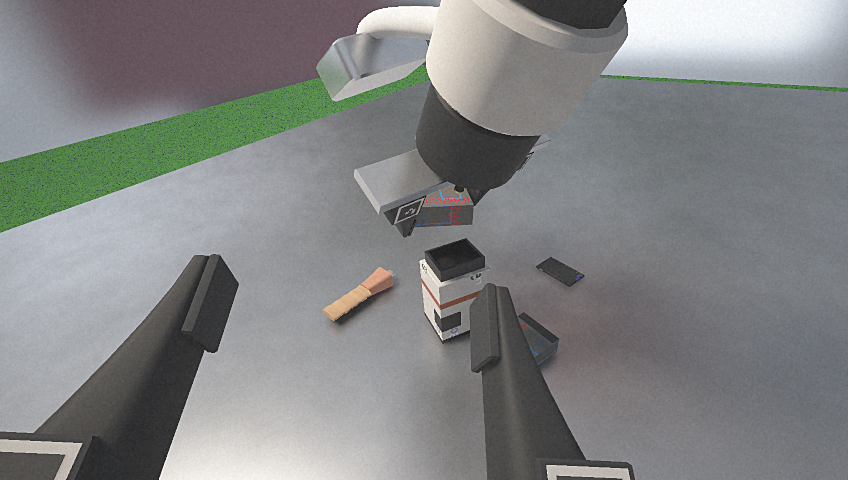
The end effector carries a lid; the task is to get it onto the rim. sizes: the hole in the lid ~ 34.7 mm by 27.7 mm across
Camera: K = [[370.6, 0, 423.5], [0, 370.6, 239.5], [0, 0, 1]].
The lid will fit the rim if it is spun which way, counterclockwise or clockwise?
counterclockwise
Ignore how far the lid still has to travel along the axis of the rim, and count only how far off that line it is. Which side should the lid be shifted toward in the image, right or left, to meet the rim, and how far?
Right, 9.8 mm
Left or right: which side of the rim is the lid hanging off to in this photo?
left
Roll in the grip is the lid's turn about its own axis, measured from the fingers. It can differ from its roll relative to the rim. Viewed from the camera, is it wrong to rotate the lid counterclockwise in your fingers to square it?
No
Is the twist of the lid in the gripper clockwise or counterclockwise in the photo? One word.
clockwise
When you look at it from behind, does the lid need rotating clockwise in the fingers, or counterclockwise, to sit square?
counterclockwise
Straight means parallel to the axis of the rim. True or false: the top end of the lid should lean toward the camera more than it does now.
True
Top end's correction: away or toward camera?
toward
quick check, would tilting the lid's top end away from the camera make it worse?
yes
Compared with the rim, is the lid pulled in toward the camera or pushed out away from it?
Pushed out
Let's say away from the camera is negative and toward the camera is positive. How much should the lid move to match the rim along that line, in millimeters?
+2.3 mm
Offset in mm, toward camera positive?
-2.3 mm
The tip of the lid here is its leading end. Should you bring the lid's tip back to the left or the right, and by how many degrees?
The right, 4°
